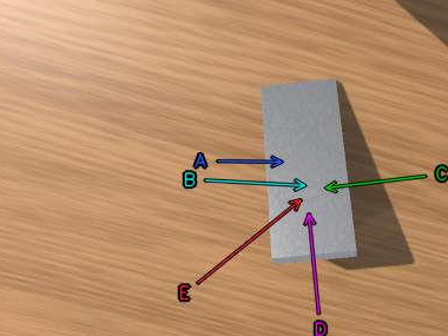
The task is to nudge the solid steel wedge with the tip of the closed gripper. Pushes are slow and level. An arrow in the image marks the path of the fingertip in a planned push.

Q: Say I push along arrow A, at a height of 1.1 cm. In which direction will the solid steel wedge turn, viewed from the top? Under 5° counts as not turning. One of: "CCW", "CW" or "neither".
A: CW
